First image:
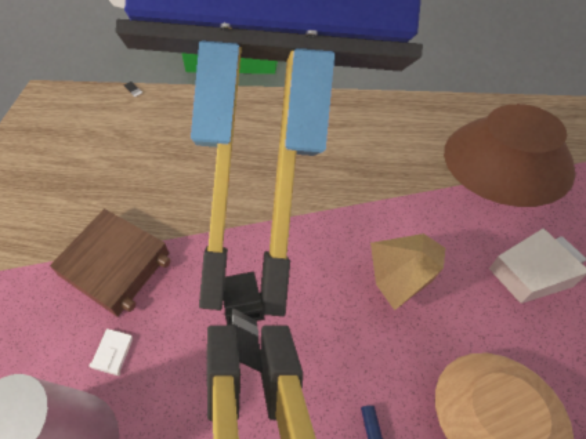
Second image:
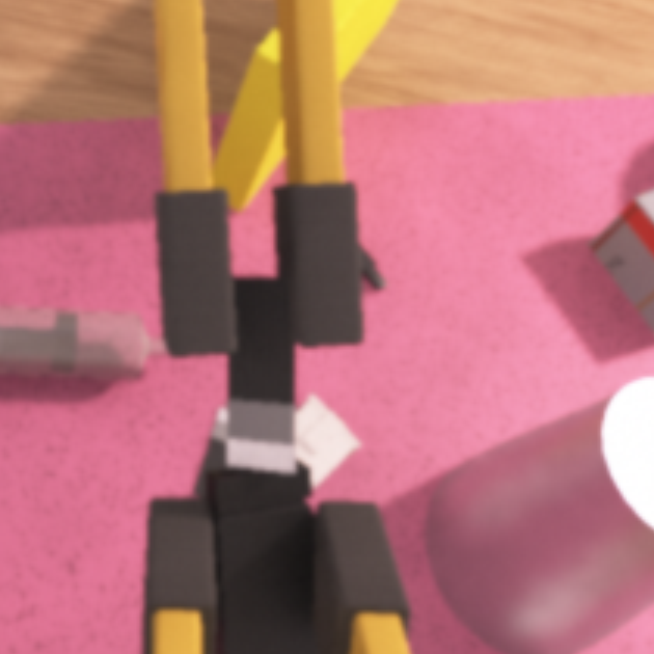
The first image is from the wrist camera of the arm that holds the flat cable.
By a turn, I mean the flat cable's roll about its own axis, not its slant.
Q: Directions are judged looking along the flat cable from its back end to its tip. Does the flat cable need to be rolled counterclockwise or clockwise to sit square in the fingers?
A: counterclockwise
